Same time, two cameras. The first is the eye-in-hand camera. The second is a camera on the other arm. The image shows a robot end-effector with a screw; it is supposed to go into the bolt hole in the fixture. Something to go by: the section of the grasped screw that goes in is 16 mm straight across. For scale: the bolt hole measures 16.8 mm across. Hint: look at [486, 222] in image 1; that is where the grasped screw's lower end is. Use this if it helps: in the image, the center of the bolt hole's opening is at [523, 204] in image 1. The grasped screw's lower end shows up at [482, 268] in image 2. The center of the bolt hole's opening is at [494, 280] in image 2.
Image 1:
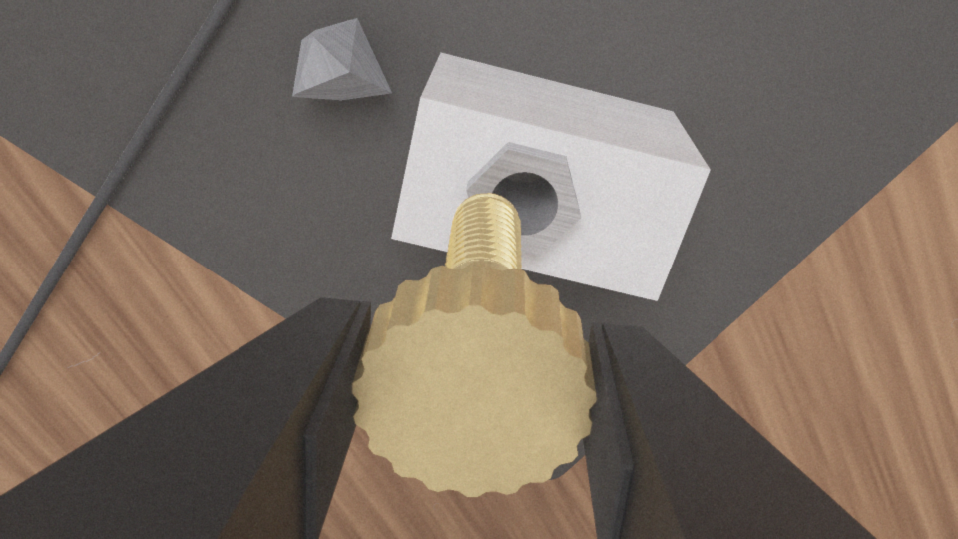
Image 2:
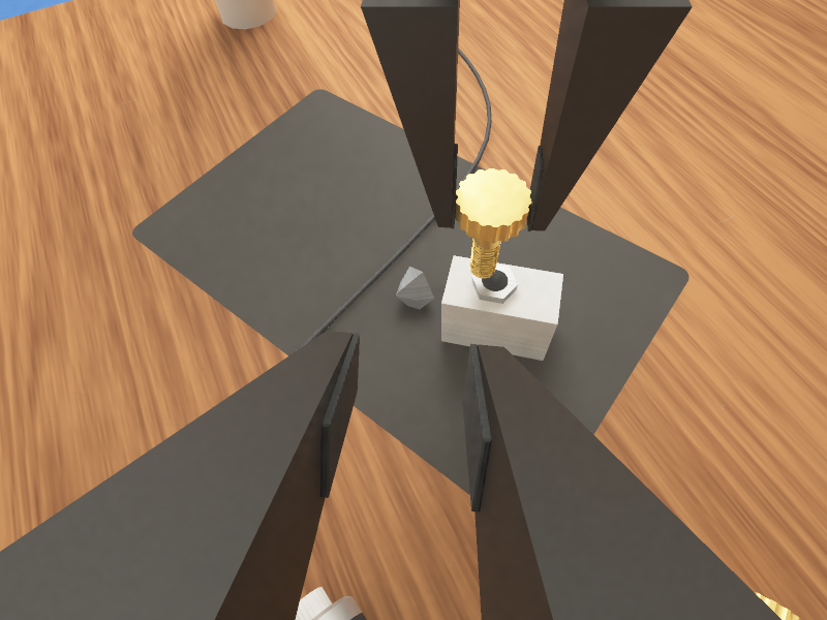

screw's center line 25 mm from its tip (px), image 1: [482, 277]
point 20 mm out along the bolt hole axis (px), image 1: [524, 238]
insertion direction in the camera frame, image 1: [0.05, -0.46, 0.89]
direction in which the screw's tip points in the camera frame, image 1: [0.04, -0.50, 0.87]
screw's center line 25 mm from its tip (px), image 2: [486, 244]
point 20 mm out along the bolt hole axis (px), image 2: [498, 261]
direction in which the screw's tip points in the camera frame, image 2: [0.03, 0.48, 0.88]
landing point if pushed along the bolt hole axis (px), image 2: [481, 280]
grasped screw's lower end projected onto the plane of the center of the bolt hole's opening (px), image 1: [488, 201]
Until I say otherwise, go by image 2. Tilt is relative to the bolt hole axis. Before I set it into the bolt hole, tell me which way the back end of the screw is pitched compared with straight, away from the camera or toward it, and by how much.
Toward the camera by 2°
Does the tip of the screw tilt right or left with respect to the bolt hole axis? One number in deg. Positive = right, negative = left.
-1
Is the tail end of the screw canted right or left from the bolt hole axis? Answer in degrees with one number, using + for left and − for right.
-1
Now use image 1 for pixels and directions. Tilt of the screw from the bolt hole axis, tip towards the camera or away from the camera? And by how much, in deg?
3 deg towards
